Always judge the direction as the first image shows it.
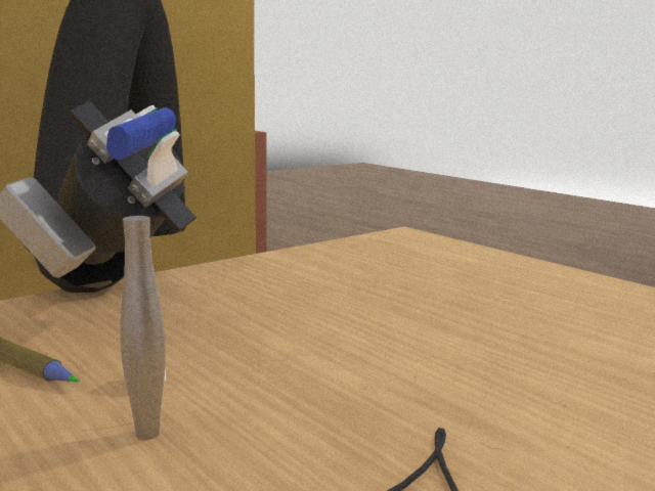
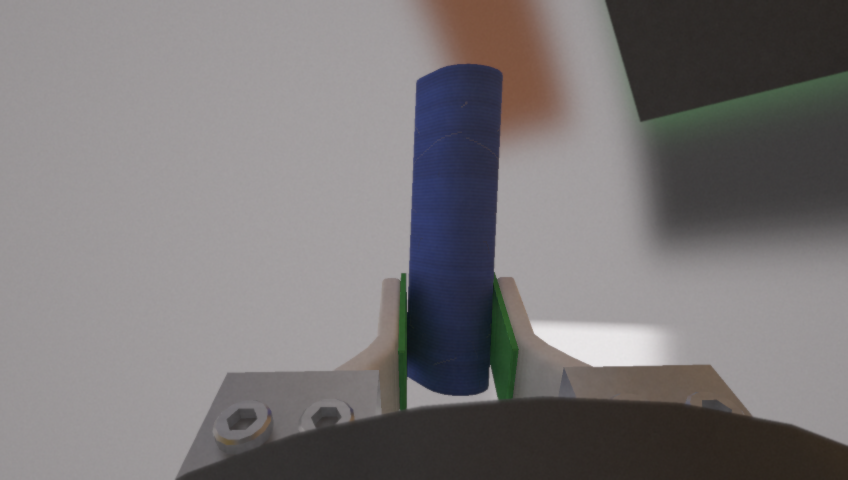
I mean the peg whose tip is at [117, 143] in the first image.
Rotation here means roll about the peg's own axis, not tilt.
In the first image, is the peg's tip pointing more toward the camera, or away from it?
toward
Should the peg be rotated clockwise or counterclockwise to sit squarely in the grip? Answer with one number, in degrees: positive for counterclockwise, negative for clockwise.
-30
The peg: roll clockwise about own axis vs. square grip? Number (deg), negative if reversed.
-30
